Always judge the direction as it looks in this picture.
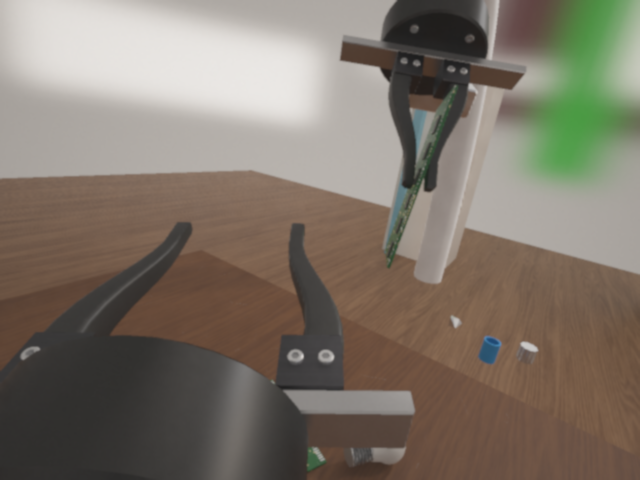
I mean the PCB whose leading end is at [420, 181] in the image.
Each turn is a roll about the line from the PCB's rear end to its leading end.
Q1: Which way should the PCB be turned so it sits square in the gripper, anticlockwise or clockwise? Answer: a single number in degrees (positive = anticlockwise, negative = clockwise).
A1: +8
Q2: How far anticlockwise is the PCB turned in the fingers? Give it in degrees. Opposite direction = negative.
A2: -8
